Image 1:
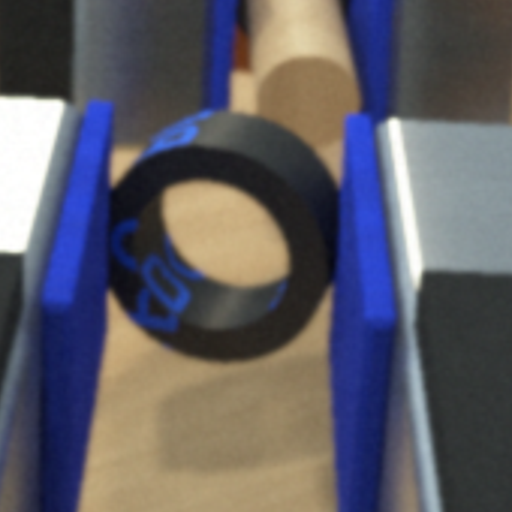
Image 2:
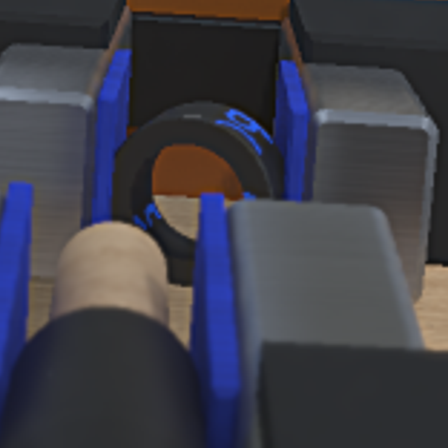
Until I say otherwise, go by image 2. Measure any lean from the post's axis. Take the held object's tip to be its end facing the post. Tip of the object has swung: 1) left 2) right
1
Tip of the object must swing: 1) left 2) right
2
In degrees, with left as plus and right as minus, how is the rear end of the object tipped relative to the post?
-17.6°
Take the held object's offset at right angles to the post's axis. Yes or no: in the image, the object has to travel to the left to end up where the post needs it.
Yes
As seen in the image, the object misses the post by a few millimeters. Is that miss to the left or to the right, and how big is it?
To the right, 7.5 mm
